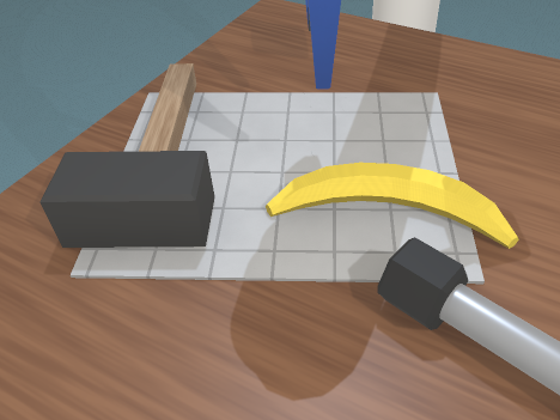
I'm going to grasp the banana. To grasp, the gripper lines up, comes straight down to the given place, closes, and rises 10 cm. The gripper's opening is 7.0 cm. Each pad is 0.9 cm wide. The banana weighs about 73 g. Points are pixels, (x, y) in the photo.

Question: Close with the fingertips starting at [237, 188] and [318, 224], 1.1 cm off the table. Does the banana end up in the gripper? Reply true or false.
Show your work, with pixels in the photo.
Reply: Way in: clear.
The fingers overlap it by 0.1 cm from their tips.
They meet a corner or a slope.
That's too steep for friction to hold.
Answer: false
